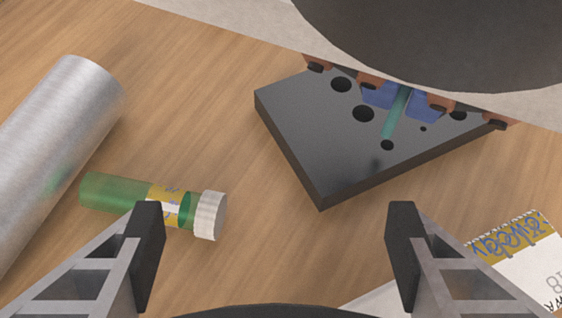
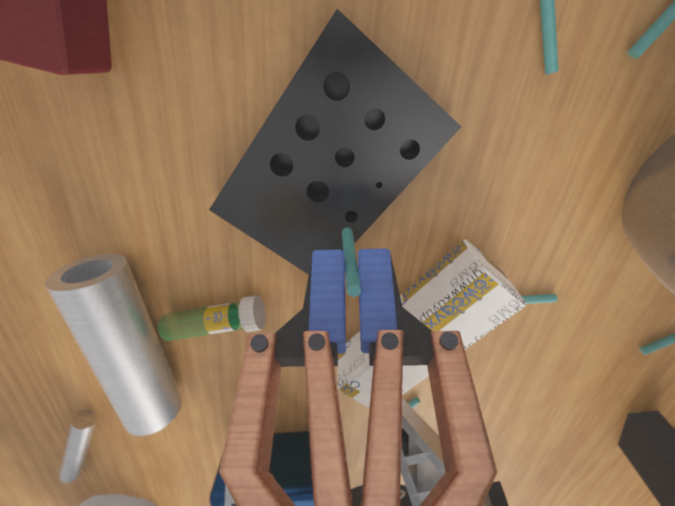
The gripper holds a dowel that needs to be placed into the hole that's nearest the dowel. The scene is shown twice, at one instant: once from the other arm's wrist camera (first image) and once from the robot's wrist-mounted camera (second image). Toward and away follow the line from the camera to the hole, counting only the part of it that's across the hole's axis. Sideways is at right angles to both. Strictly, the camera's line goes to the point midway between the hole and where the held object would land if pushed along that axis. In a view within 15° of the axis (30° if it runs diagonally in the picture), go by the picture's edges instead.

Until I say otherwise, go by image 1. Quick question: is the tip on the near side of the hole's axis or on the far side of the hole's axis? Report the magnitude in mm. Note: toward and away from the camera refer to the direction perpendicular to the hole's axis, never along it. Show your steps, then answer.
Image 1: tip at (385,134), hole at (387,145)
Image 2: tip at (347,232), hole at (351,216)
Let g be the gap along the axis, d the offset away from image 1's camera, and s the offset to the right in image 1
s ≈ -1.7 mm
In image 1 it looks 3.6 mm out along the axis: 0.59 g + 0.81 d + 0.01 s = 3.6
In image 2 it looks 5.8 mm out along the axis: 0.4 g - 0.92 d = 5.8
Solving: g = 9.3 mm, d = -2.3 mm
=> 2.3 mm to the near side
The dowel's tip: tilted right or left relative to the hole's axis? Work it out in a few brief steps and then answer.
Tip at (385,134)
20 mm back along its center line: (401,98)
If it were straight, that would be at (398,98)
The difference has a component of 3.0 px right
At about 3.17 px/mm, that's 3.0 / 3.17 = 0.9 mm
Its tail end leans asin(0.9 / 20) = 3° that way, so its tip points left
=> Left
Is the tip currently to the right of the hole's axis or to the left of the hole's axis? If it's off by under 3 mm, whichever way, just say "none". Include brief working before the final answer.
Tip at (385,134), hole at (387,145)
Gap along the axis ≈ 9.2 mm
Pushed straight in, it lands at (381,148)
Its miss has a component of 4.7 px left
Scale that way ≈ 2.73 px/mm
Offset = 4.7 / 2.73 = 1.7 mm
=> none
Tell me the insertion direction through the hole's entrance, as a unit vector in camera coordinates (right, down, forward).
[-0.02, 0.54, 0.84]
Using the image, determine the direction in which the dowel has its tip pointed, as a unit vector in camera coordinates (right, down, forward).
[-0.06, 0.52, 0.85]
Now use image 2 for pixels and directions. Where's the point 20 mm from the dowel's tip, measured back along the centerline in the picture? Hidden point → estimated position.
(350,259)
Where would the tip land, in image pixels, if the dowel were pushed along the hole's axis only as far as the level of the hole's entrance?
(347,222)
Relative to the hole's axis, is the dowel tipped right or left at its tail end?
Right
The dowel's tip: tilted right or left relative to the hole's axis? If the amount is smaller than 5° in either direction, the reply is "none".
none
